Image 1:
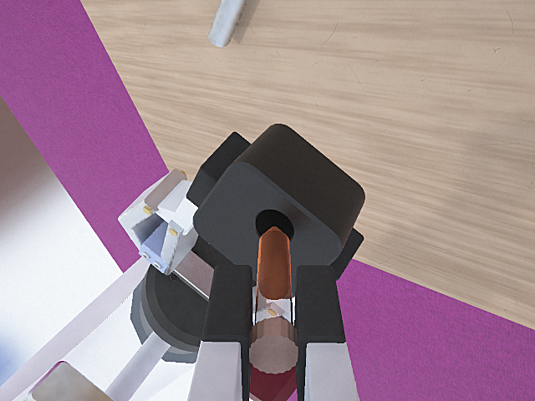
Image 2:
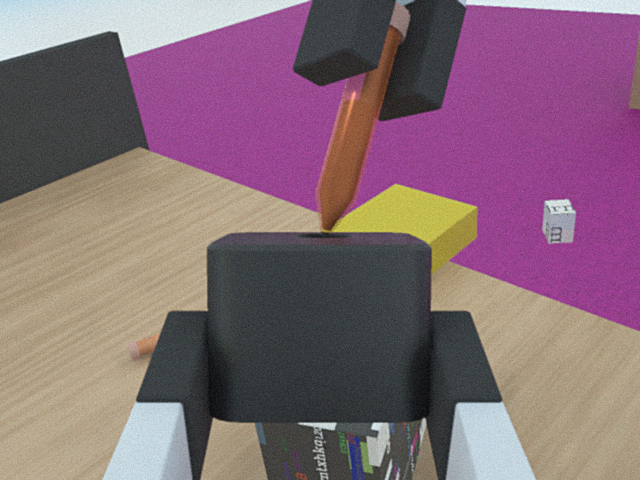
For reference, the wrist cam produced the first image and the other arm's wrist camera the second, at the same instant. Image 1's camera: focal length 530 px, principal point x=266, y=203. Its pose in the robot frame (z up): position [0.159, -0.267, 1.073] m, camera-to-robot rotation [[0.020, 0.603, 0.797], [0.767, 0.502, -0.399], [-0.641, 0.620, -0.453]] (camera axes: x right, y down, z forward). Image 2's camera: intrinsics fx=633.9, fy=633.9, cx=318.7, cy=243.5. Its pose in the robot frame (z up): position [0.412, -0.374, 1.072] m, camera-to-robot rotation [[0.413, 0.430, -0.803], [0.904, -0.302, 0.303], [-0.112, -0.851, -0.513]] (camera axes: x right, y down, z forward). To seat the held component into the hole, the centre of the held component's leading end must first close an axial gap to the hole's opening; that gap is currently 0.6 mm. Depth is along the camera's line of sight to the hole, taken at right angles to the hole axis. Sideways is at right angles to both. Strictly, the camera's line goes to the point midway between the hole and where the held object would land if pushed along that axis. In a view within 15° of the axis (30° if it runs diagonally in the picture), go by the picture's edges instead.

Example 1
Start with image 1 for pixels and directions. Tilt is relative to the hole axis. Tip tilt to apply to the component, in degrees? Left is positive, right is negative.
-17°
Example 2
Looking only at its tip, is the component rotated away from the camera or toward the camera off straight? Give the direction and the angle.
Away from the camera, 13°
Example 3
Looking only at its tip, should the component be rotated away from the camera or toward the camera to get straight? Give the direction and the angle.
Toward the camera, 13°
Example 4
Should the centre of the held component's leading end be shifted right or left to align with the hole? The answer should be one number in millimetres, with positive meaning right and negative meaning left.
-0.4
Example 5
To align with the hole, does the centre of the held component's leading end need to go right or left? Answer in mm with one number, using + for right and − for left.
-0.4
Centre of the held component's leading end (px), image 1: x=274, y=229
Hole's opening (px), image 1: x=273, y=228
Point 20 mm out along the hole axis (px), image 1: x=248, y=263
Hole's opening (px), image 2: x=323, y=235
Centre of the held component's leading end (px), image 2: x=325, y=233
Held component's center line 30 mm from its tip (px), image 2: x=359, y=110
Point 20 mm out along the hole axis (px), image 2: x=323, y=145
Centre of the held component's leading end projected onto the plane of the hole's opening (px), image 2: x=325, y=235
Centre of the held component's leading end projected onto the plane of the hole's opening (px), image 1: x=275, y=228
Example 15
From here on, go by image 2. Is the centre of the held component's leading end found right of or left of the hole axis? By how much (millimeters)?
Right, 0.4 mm
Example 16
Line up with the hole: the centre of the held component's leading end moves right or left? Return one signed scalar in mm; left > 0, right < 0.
+0.4
